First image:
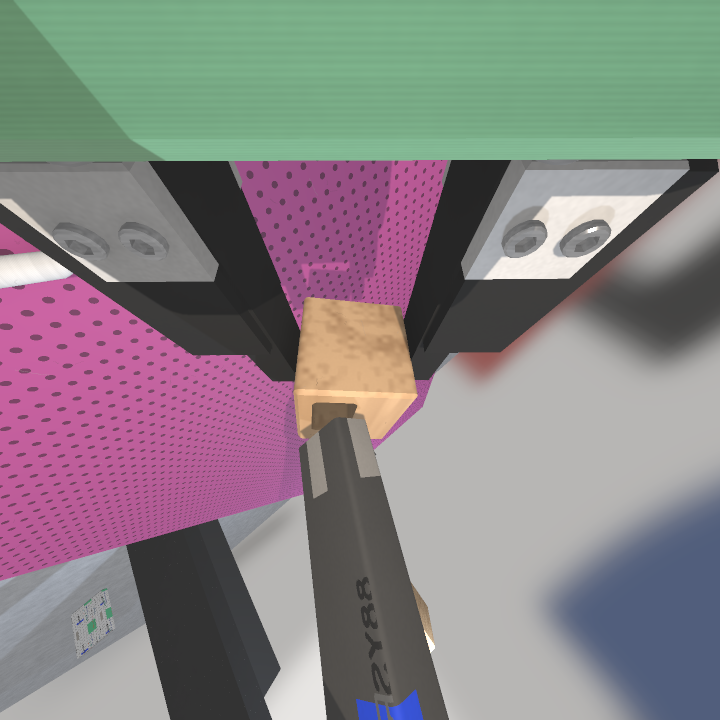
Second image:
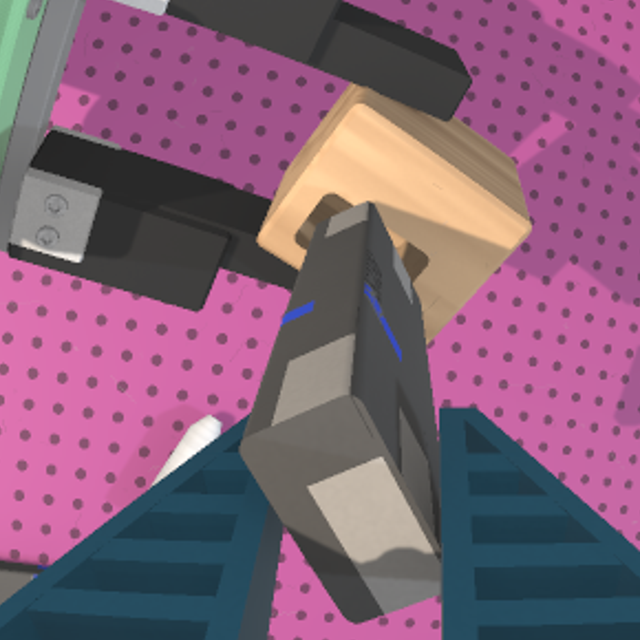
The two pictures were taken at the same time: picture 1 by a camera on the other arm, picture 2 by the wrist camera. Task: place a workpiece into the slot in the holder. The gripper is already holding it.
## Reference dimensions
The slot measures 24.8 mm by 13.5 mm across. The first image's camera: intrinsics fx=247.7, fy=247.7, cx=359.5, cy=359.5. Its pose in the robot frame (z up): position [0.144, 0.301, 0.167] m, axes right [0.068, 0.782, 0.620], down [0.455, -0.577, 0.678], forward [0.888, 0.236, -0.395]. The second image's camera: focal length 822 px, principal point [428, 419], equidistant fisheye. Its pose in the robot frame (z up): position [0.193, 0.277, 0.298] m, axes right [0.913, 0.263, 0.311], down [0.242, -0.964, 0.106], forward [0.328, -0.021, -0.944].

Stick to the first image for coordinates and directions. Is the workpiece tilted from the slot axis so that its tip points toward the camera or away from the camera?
Away
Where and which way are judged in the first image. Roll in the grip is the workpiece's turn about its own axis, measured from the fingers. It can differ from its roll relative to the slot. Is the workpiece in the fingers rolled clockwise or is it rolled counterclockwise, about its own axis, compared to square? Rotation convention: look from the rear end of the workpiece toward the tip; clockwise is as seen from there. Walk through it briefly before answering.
Across its tip, its midline runs from [314, 434] to [346, 435]
Square in the fingers, that would run from [320, 431] to [340, 438]
So it's rolled about 24° counterclockwise
Answer: Counterclockwise
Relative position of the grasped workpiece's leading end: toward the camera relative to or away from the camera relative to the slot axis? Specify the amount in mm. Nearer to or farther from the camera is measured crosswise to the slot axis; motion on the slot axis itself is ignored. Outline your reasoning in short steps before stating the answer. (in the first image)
The first image: tip at [331, 435], slot at [332, 418]
The second image: tip at [368, 266], slot at [361, 249]
Let g be the gap along the axis, d the offset away from the first image's camera, and s the offset to the right in the first image
s ≈ -0.2 mm
In the first image it looks 5.4 mm out along the axis: 0.94 g + 0.35 d = 5.4
In the second image it looks 1.8 mm across the axis (right is positive): 0.92 d + 0.39 s = 1.8
Solving: g = 5.0 mm, d = 2.0 mm
Answer: Away, 2.0 mm
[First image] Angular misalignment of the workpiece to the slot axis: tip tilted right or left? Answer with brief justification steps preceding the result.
Tip at [331, 435]
50 mm back along its center line: [372, 659]
If it were straight, that would be at [326, 665]
The difference has a component of 45.9 px right
At about 4.68 px/mm, that's 45.9 / 4.68 = 9.8 mm
Its rear end leans asin(9.8 / 50) = 11° that way, so its tip points left
Answer: Left
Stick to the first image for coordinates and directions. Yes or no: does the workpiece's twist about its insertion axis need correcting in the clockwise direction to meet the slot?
No
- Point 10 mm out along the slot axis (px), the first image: [331, 449]
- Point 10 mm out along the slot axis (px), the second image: [358, 273]
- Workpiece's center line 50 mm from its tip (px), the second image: [361, 367]
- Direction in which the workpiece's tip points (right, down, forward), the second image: [-0.05, -0.44, 0.90]
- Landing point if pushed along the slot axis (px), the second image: [370, 255]
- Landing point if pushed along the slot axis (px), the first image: [331, 420]
